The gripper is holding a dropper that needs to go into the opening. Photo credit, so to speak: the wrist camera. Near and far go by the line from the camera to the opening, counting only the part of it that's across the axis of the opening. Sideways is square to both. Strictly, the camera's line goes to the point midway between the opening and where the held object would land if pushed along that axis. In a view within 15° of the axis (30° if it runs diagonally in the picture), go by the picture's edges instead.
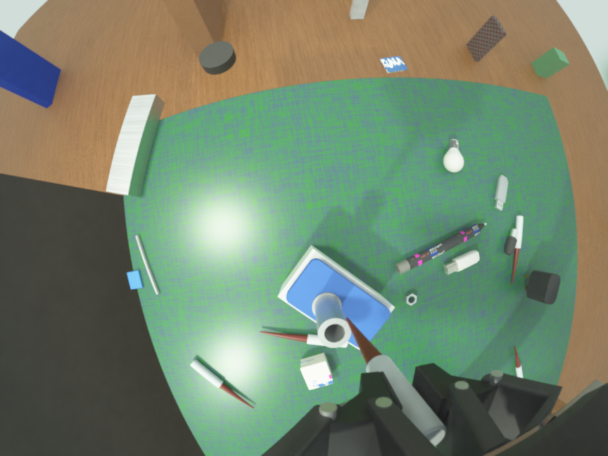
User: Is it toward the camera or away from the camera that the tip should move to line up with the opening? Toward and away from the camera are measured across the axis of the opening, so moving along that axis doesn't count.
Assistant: Away
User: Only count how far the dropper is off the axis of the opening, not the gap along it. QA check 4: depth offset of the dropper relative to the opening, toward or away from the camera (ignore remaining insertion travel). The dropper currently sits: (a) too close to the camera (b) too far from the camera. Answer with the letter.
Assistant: a
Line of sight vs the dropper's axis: 28°
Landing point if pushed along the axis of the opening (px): (346, 317)
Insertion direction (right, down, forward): [0.00, 0.00, 1.00]
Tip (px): (347, 318)
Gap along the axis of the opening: 3 mm
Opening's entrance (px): (334, 333)
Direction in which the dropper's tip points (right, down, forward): [-0.09, -0.04, 1.00]
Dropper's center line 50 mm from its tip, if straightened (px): (365, 357)
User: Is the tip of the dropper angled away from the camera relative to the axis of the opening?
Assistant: No
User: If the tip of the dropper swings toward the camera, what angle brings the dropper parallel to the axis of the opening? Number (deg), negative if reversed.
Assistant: -4
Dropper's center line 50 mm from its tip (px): (374, 360)
